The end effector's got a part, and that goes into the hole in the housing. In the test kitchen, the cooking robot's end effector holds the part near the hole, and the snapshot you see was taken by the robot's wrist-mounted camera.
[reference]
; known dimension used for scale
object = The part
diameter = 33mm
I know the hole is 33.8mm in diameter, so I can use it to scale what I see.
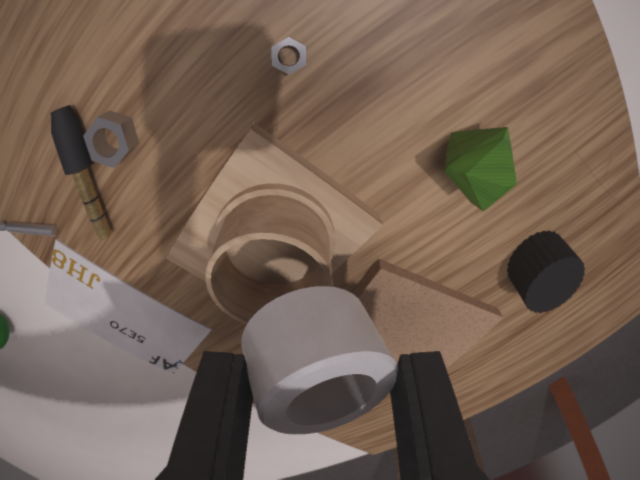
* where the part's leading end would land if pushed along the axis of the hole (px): [305, 292]
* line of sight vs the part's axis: 52 degrees
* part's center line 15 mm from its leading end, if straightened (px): [305, 384]
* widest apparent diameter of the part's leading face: 128 px
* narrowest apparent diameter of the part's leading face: 79 px

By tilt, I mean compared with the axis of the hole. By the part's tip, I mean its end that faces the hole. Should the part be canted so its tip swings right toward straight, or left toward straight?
Right

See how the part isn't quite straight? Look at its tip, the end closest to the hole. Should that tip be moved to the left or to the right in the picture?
Right

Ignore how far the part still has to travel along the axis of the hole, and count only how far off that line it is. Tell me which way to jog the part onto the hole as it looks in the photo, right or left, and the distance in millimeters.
Left, 11 millimeters

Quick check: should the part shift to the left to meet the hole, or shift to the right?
It should shift to the left.
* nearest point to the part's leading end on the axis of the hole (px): [263, 330]
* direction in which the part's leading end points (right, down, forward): [-0.32, -0.55, 0.77]
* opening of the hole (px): [268, 287]
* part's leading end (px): [305, 335]
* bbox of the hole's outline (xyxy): [210, 239, 327, 326]
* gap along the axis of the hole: 16 mm
